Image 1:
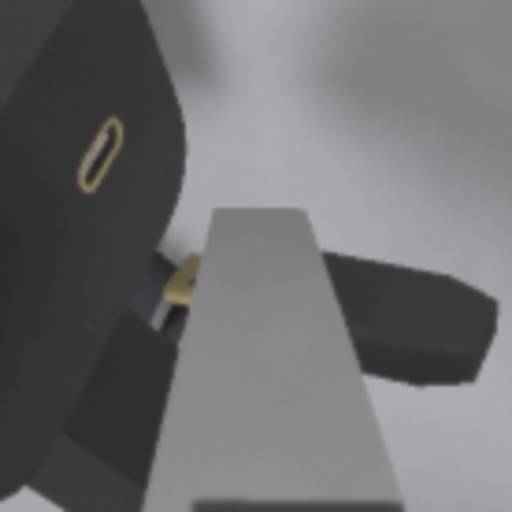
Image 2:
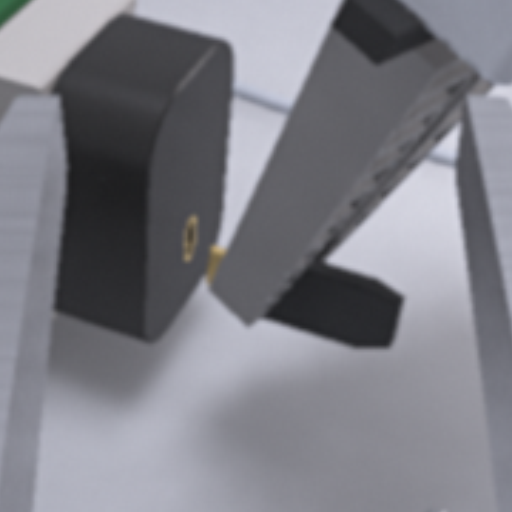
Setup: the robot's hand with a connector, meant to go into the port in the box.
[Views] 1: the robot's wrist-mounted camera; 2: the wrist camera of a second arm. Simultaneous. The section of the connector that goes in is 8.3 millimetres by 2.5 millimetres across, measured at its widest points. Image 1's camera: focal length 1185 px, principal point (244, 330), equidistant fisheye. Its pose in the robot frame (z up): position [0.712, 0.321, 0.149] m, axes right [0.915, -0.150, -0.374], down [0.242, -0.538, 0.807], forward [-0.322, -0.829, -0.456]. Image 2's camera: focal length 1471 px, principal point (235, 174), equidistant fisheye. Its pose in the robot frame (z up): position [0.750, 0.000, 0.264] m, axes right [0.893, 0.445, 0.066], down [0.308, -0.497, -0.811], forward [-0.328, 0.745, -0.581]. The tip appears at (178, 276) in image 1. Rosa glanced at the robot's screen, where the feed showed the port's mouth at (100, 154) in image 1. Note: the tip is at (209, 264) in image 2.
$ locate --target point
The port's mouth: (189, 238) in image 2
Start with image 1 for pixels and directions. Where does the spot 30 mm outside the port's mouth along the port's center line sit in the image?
(331, 193)
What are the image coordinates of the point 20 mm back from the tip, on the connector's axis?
(328, 307)
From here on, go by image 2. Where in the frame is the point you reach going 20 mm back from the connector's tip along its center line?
(304, 294)
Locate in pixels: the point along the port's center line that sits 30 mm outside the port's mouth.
(324, 280)
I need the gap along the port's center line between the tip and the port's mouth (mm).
9.8
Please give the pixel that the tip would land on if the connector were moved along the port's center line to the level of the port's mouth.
(164, 250)
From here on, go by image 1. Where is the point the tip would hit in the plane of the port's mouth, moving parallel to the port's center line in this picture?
(110, 262)
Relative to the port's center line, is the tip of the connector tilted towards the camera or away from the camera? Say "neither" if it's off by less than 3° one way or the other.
neither
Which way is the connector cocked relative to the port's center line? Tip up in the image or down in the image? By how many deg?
0°
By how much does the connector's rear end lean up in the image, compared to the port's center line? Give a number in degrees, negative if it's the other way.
0
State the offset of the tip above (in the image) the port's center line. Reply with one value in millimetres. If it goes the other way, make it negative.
-12.9
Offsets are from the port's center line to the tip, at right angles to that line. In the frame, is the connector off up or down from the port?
down
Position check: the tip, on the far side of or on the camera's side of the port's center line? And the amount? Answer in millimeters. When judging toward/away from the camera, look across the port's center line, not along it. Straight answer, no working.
7.3 mm to the far side
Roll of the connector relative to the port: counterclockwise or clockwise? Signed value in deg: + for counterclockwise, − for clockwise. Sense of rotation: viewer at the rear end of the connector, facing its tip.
-16
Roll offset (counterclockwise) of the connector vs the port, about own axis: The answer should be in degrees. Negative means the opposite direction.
-16
